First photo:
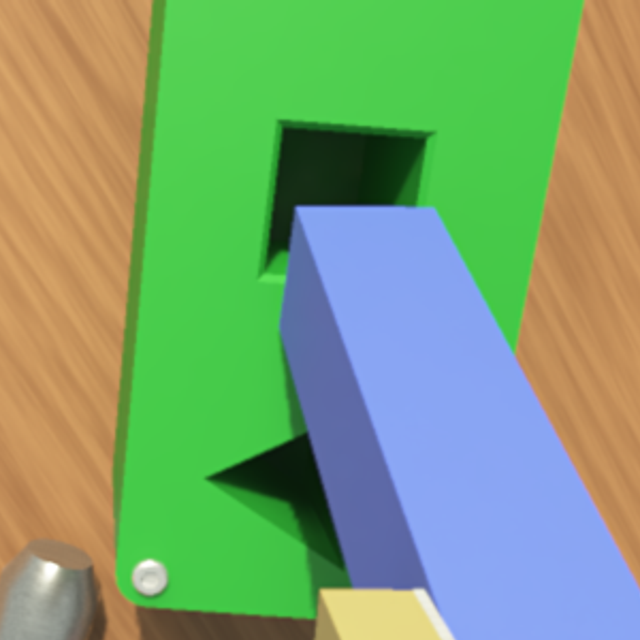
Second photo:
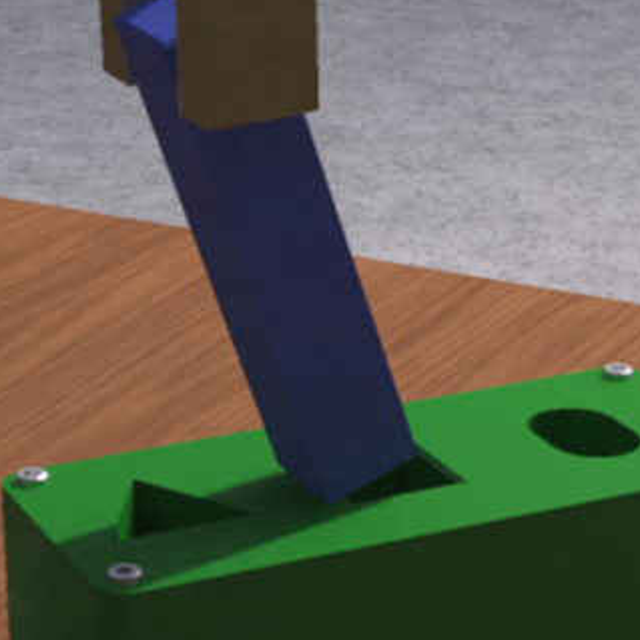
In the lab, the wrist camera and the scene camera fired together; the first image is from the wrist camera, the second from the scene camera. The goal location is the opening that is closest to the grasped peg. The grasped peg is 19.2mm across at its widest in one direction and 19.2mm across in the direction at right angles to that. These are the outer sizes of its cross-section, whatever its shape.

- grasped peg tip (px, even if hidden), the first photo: [352, 266]
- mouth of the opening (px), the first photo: [345, 208]
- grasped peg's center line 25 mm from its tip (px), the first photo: [391, 363]
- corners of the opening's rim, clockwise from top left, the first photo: [282, 126], [429, 138], [405, 286], [264, 275]
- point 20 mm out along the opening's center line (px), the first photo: [374, 225]
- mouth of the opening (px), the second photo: [382, 470]
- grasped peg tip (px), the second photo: [348, 462]
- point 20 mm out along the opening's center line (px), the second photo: [383, 367]
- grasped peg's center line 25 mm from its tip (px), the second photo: [308, 349]
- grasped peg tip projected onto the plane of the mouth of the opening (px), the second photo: [348, 480]
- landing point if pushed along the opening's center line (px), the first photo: [347, 262]

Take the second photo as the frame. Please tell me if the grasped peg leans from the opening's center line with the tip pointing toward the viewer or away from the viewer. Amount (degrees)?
13° away

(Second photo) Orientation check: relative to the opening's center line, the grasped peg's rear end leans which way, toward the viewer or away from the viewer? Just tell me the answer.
toward

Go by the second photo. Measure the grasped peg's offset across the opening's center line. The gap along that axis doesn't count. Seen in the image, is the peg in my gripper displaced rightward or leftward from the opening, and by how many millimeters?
Leftward, 6.2 mm

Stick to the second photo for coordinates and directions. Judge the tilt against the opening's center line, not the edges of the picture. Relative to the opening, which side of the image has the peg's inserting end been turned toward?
Right

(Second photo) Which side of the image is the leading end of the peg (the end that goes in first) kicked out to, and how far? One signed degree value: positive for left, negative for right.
-16°

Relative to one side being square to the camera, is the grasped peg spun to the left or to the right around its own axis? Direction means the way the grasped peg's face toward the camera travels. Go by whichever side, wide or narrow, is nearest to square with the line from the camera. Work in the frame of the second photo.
right

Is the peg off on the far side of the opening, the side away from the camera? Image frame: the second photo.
No

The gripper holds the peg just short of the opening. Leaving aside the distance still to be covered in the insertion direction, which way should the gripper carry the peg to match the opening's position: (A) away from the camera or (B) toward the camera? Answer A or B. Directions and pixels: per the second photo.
A

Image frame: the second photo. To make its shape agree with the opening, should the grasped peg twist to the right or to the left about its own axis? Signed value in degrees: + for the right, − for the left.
-3

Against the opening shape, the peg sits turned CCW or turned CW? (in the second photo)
CCW

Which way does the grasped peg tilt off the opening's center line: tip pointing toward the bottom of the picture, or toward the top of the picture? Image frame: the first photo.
up

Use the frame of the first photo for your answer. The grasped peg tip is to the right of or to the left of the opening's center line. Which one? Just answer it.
right

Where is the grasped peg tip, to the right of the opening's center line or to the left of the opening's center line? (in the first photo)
right

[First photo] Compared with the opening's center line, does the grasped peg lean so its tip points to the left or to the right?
left

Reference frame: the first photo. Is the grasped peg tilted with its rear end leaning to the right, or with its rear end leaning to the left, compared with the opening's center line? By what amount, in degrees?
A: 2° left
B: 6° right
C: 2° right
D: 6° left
C
